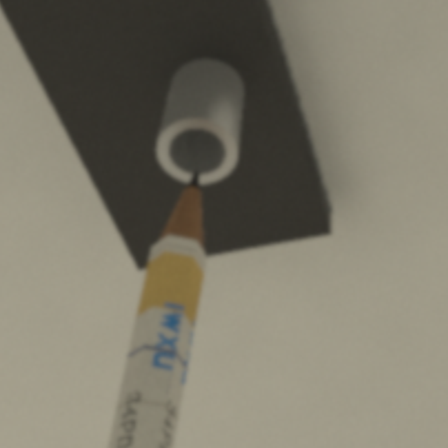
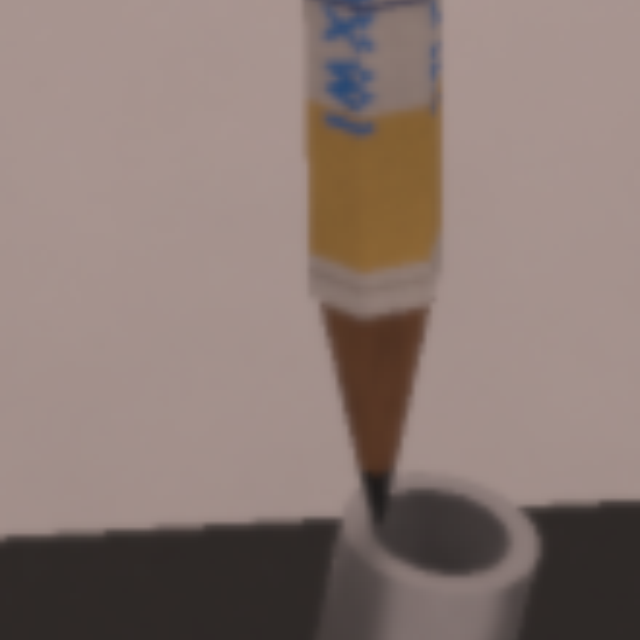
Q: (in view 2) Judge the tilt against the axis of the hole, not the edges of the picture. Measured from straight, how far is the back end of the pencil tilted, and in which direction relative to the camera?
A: 2°, away from the camera
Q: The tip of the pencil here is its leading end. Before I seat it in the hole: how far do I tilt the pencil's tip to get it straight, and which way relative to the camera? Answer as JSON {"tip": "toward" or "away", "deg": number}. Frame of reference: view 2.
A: {"tip": "away", "deg": 2}
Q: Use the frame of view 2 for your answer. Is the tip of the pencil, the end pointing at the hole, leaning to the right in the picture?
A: Yes
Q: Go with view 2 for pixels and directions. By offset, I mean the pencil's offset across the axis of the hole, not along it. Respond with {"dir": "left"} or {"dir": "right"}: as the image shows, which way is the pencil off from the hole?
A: {"dir": "left"}
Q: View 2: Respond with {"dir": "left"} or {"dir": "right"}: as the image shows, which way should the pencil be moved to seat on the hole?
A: {"dir": "right"}
